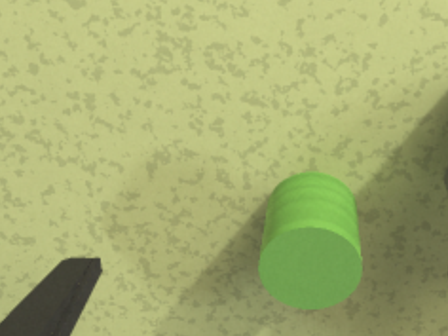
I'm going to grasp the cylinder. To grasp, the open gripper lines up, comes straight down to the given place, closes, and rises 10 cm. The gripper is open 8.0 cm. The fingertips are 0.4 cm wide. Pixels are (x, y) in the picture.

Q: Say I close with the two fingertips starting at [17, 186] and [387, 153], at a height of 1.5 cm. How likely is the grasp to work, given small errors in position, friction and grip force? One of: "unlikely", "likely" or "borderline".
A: unlikely
